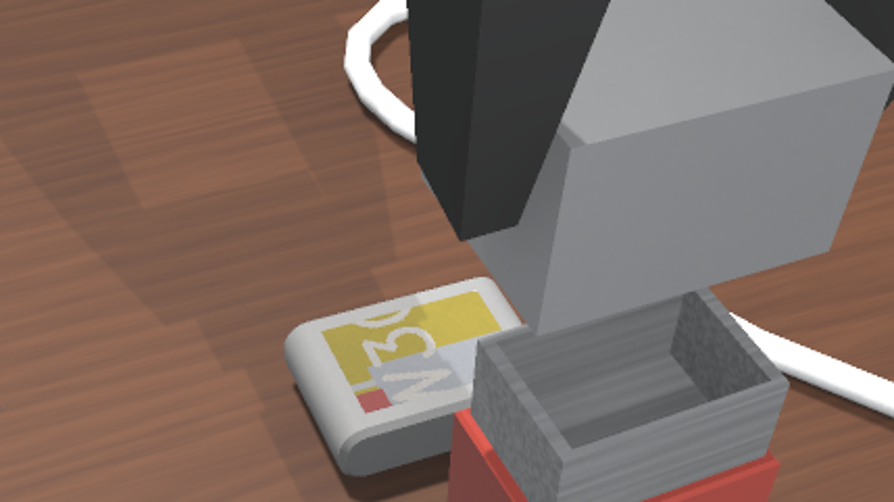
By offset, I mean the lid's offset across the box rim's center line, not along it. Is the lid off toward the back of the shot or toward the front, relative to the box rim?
Toward the back
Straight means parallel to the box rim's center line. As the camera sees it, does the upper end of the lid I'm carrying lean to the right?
Yes
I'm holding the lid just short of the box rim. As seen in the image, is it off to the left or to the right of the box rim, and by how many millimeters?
To the left, 4.5 mm
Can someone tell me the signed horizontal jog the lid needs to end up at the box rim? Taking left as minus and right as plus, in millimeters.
+4.5 mm
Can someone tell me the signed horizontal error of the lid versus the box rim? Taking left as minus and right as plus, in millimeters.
-4.5 mm
